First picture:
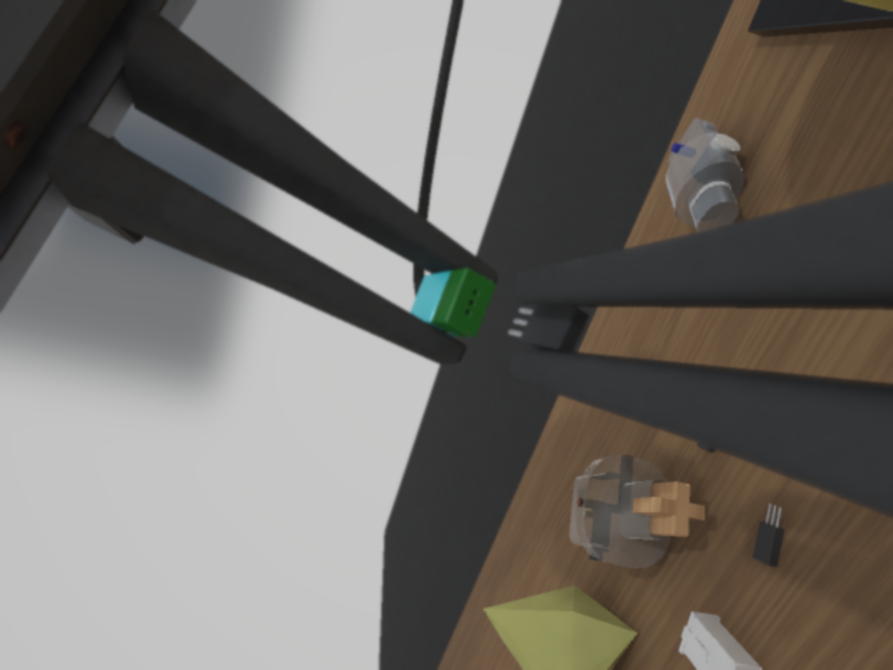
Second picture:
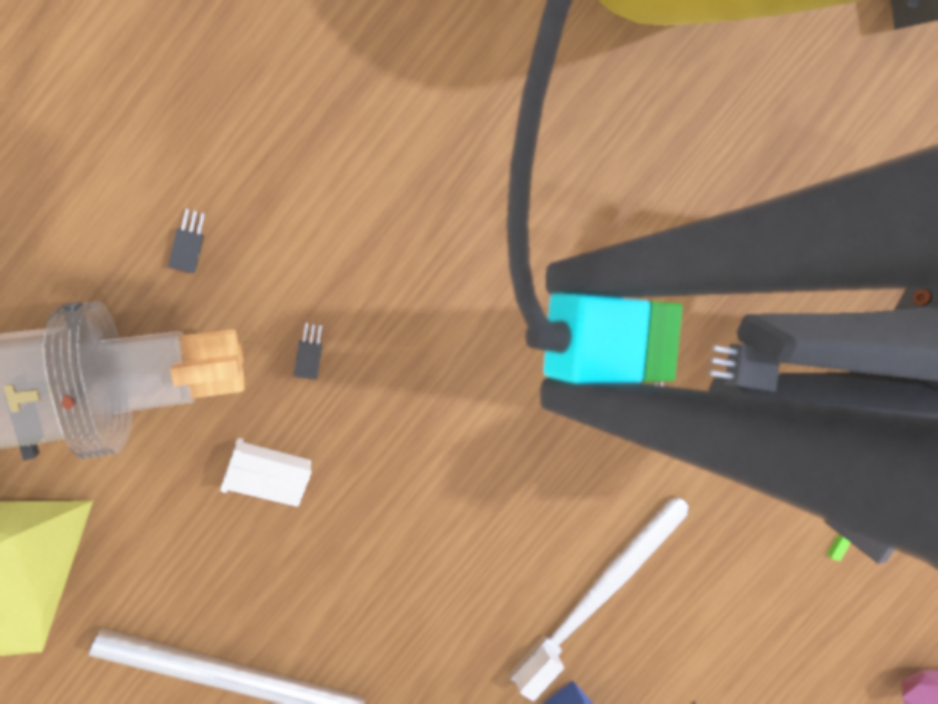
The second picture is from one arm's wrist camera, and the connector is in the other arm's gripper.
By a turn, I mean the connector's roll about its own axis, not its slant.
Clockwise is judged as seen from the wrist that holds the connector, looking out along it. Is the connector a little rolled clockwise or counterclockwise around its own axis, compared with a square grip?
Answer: clockwise
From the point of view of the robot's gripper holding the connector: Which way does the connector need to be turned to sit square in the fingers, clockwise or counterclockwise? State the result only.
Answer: counterclockwise
